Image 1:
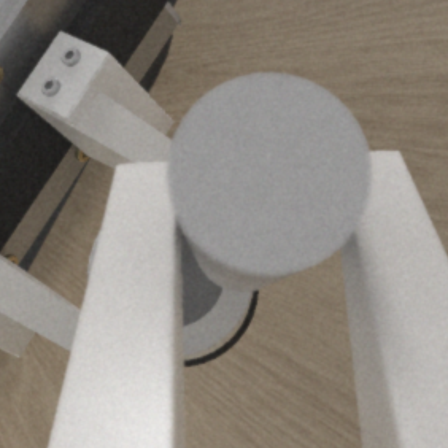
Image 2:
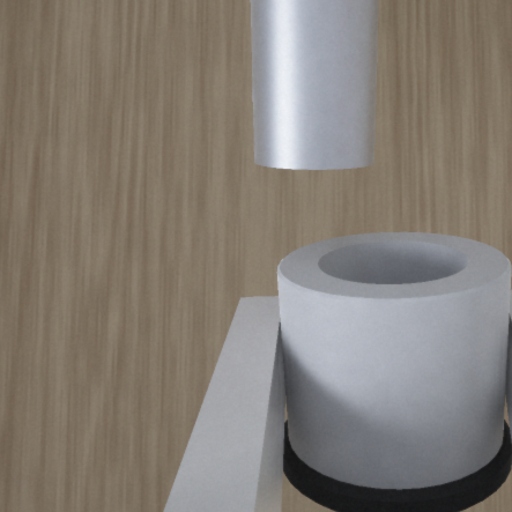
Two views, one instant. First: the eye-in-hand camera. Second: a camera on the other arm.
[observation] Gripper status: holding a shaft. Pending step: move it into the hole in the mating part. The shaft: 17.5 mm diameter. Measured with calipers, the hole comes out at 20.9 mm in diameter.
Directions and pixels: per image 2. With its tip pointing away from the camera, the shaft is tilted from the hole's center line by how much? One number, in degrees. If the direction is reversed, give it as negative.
-2.6

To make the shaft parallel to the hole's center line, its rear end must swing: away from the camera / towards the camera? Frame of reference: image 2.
Towards
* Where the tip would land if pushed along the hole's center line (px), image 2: (318, 245)
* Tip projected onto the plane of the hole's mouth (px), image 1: (241, 251)
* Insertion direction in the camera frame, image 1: [0.07, 0.18, 0.98]
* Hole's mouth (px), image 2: (392, 260)
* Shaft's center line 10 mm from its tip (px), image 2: (314, 90)
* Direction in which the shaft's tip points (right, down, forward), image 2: [-0.01, 0.95, 0.31]
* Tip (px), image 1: (242, 243)

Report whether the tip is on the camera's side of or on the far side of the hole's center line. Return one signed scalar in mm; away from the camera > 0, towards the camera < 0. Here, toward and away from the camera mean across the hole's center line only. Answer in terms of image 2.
9.4
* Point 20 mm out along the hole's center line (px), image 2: (390, 112)

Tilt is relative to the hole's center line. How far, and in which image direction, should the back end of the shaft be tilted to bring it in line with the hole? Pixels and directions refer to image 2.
2.9° to the left

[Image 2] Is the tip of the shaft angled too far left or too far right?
Too far left
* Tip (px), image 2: (314, 162)

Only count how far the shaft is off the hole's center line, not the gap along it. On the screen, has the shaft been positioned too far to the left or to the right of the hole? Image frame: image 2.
It has been positioned too far to the left.

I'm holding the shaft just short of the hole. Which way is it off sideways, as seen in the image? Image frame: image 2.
Left.
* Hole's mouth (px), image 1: (170, 273)

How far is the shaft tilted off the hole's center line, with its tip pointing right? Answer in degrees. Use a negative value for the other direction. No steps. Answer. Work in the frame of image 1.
-0.7

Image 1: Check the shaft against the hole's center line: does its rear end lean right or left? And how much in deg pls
0.7 degrees right

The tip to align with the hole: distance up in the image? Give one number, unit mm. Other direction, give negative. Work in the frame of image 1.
-4.1
